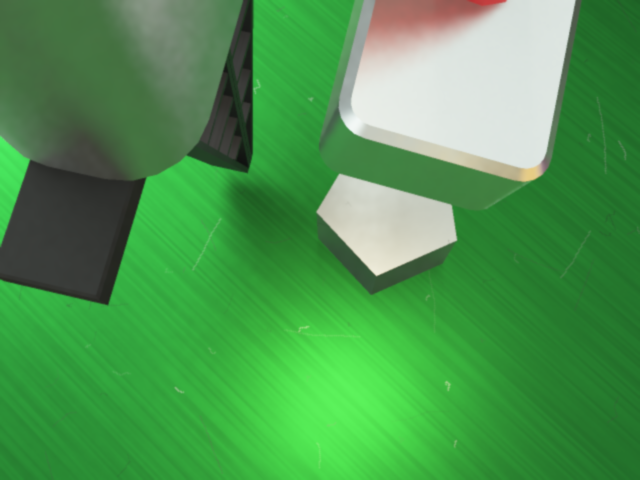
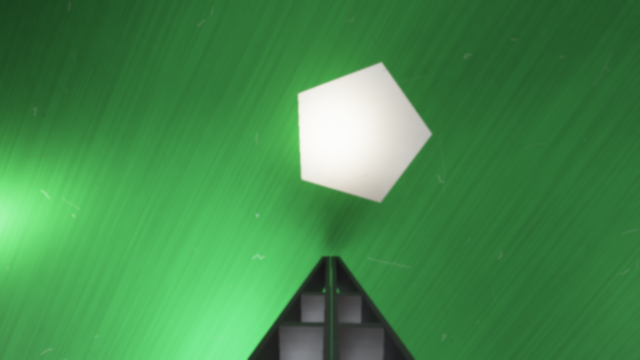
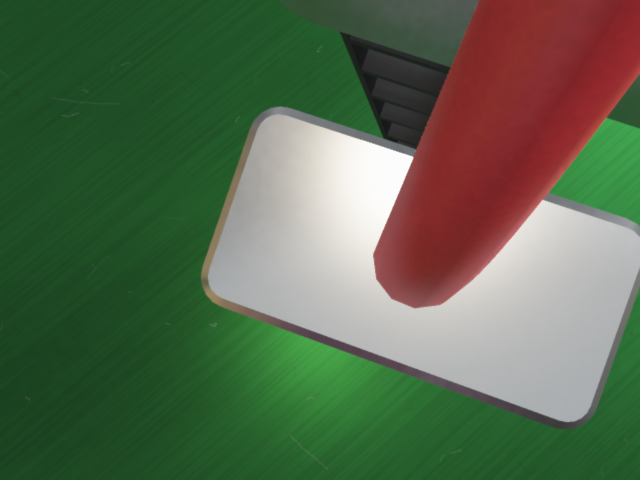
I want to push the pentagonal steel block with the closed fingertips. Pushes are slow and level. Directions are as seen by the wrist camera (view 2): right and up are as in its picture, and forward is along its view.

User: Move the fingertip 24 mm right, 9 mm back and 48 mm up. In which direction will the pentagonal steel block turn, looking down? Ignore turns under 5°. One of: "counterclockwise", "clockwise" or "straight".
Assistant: counterclockwise

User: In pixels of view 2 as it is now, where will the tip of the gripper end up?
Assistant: (404, 132)

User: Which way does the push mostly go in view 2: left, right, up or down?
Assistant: up
